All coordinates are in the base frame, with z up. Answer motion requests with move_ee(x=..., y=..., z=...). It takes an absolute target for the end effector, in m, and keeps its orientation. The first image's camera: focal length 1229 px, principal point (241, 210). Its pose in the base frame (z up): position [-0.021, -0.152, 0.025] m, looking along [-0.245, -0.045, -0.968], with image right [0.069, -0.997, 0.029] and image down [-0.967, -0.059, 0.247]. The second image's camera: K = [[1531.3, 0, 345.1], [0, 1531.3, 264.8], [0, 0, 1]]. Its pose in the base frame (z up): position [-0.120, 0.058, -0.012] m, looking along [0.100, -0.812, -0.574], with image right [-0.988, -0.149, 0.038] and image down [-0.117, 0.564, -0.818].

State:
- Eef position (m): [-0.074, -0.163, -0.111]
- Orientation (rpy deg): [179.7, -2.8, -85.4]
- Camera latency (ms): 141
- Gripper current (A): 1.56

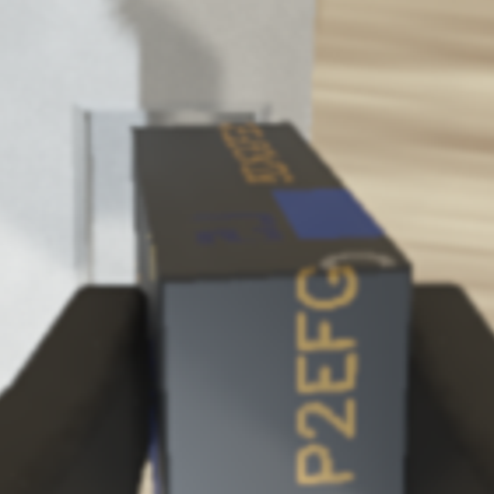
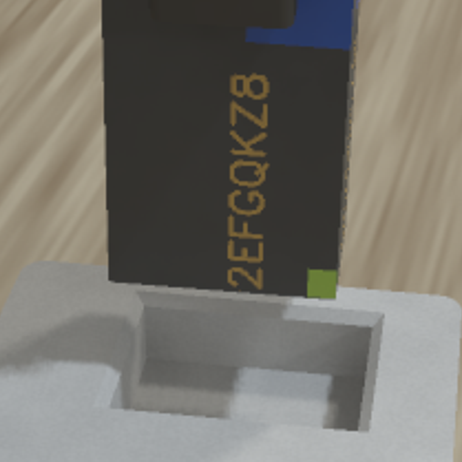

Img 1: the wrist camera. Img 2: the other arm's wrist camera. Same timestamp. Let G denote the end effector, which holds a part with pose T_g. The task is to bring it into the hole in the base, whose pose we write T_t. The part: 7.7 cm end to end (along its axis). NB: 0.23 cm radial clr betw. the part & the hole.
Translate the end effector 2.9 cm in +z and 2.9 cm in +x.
move_ee(x=-0.045, y=-0.163, z=-0.082)
